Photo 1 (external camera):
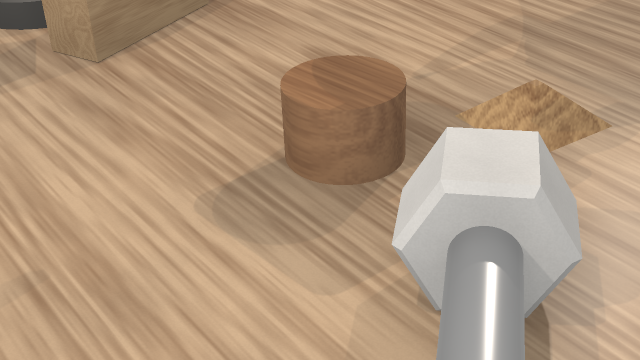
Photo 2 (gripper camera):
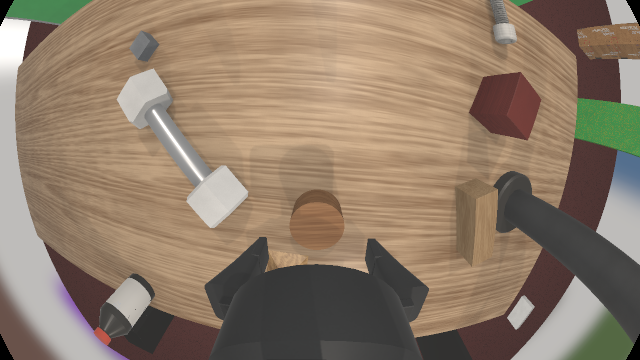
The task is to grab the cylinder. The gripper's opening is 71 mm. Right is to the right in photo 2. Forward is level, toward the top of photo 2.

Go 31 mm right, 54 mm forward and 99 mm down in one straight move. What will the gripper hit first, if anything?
The table
